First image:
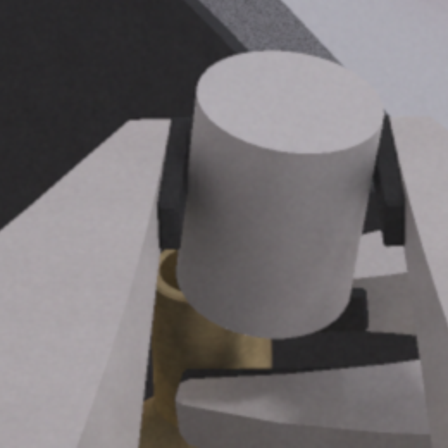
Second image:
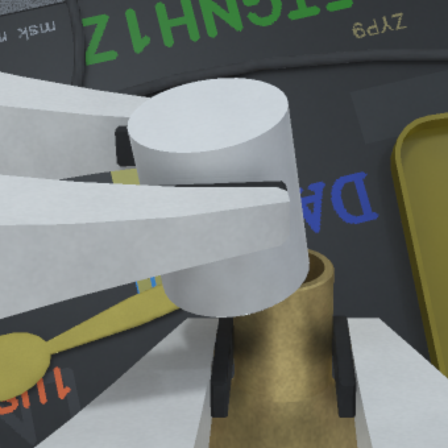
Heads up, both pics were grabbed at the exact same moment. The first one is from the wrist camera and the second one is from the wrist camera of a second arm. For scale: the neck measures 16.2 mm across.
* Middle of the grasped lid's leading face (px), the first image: (263, 278)
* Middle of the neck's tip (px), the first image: (209, 267)
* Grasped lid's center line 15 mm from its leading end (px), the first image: (278, 181)
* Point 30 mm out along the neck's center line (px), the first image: (202, 58)
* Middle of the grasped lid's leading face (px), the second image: (236, 272)
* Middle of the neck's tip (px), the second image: (283, 266)
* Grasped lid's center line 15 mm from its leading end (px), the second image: (220, 187)
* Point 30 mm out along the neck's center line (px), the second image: (283, 84)
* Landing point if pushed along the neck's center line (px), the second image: (236, 290)
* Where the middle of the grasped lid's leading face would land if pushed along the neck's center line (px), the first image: (263, 299)

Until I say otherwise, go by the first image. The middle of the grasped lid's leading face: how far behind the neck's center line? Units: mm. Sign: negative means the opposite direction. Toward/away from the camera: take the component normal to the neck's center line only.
-8.1

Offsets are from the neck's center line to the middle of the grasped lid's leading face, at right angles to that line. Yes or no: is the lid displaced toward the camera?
Yes

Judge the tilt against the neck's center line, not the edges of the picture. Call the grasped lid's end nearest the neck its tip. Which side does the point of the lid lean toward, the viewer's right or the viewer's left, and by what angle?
The viewer's left, 8°

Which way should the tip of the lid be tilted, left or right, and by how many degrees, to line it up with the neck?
Right, 8 degrees

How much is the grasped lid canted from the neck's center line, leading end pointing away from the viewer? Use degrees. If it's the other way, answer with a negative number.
8

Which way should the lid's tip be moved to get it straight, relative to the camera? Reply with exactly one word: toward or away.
toward
